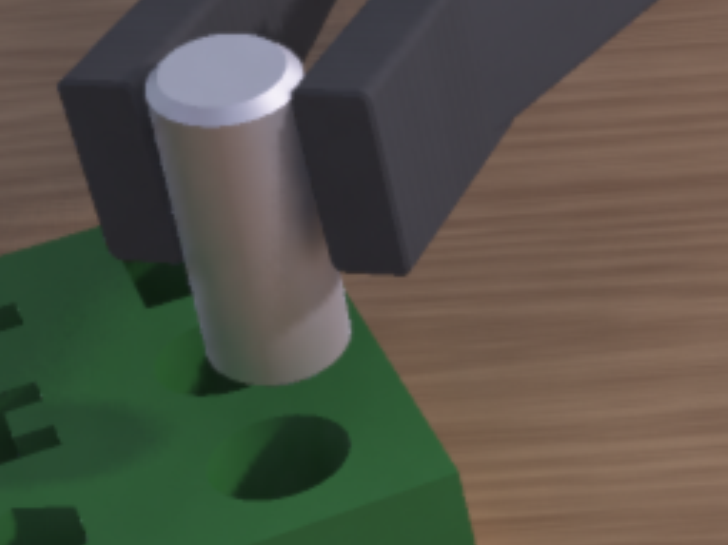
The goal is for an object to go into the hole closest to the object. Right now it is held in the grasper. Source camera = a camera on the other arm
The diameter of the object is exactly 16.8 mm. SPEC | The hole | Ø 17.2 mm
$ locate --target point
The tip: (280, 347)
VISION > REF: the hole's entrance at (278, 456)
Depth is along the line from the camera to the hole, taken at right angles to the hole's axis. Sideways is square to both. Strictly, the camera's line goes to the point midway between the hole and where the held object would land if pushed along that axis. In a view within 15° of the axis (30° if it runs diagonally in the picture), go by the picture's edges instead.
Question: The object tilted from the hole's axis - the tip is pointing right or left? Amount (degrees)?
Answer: 3 degrees left
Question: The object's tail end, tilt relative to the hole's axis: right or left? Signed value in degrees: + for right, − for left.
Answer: 3
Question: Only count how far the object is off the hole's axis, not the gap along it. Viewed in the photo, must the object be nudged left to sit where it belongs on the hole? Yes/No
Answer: Yes
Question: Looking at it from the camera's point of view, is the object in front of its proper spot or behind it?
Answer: behind
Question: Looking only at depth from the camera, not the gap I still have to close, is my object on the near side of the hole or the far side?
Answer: It's on the far side.
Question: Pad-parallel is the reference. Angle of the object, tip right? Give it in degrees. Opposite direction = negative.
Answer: -6
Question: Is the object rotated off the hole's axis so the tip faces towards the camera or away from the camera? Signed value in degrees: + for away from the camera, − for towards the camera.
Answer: 8
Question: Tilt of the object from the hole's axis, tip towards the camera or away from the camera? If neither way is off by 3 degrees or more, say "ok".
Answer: Away
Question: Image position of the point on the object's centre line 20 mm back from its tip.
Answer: (252, 214)
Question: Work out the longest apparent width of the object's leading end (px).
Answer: 120
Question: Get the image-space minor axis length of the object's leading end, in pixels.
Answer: 74
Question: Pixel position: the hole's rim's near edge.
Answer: (289, 496)
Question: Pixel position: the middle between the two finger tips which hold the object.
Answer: (233, 180)
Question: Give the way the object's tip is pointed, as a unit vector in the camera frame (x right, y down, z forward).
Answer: [-0.01, 0.74, 0.68]
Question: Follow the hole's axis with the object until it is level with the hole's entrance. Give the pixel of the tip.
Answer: (301, 423)
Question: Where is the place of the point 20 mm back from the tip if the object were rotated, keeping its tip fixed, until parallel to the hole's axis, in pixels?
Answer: (240, 203)
